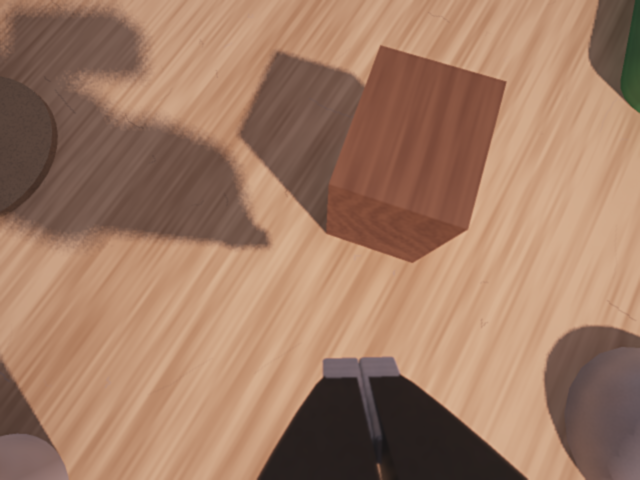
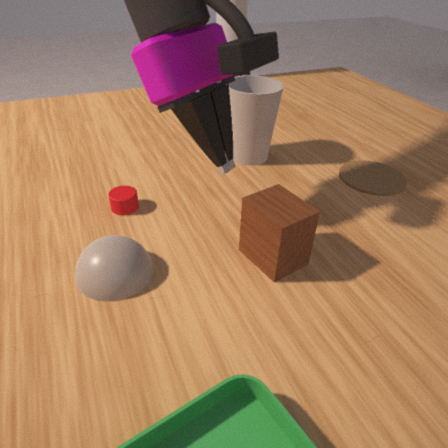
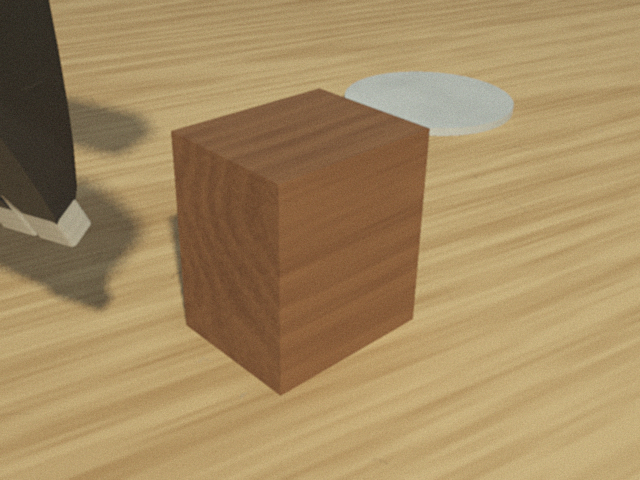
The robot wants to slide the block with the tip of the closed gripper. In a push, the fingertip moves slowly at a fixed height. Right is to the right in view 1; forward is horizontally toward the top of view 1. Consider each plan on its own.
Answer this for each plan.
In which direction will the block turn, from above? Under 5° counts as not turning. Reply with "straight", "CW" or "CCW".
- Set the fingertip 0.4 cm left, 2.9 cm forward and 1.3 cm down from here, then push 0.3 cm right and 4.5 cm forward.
CW
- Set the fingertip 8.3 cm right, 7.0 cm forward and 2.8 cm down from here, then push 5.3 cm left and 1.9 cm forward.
CCW
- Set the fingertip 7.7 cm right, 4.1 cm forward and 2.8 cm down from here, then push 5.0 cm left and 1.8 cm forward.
CW
